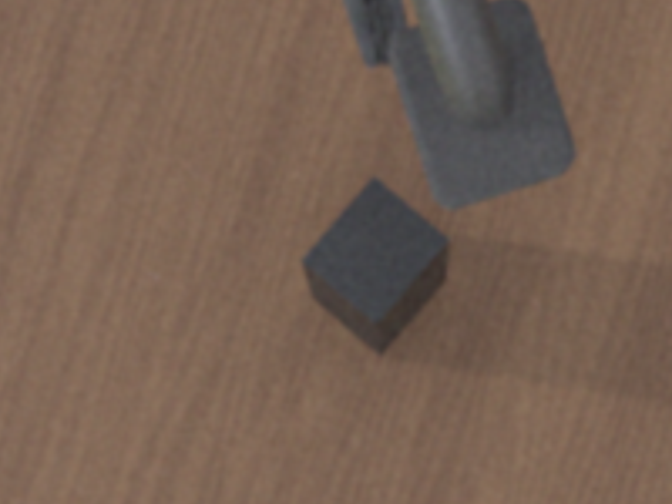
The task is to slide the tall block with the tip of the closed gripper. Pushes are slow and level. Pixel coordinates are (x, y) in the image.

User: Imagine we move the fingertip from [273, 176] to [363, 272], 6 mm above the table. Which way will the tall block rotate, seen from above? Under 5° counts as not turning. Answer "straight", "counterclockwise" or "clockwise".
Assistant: straight
